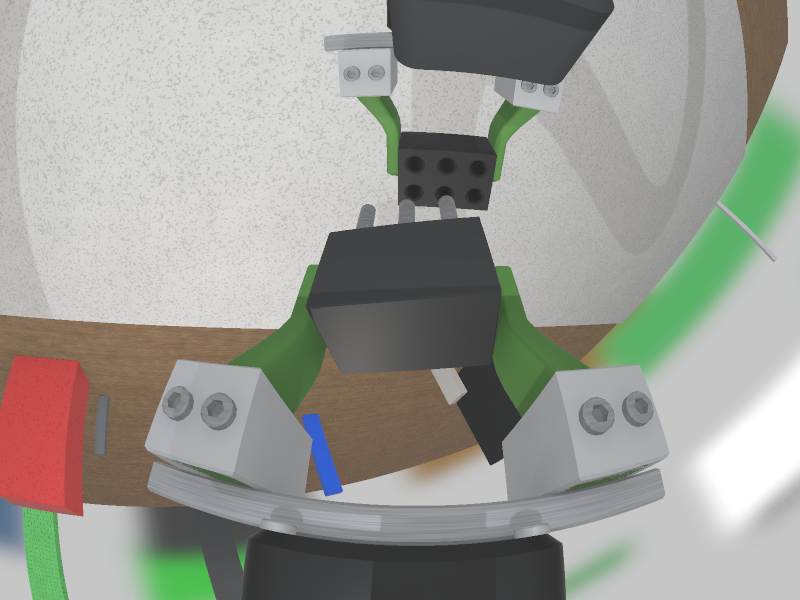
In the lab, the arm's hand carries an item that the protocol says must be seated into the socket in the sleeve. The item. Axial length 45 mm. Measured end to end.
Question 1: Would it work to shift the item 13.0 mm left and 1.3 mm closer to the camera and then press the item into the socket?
No. That move goes the wrong way. Tilt the item's rear end 2° left, pivoting on its tip. Turn it 9° clockwise, as seen from its rear end. Shift the item 13.0 mm right and 1.3 mm closer to the camera. Then push it straight in.
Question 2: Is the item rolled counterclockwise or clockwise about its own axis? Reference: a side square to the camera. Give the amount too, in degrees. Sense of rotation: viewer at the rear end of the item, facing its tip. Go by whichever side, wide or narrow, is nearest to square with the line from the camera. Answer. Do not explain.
counterclockwise, 8°
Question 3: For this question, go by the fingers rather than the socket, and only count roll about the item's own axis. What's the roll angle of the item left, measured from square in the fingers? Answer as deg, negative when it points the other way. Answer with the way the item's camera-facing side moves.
+7
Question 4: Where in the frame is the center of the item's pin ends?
(409, 222)
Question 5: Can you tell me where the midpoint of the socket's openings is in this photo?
(445, 180)
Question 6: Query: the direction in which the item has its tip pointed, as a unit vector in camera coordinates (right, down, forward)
[0.03, -0.72, 0.69]
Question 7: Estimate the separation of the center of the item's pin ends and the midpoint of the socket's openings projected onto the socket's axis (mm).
27.5 mm
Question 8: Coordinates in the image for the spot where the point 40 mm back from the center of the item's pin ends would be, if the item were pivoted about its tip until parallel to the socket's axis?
(402, 322)
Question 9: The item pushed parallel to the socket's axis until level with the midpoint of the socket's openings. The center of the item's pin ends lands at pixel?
(412, 184)
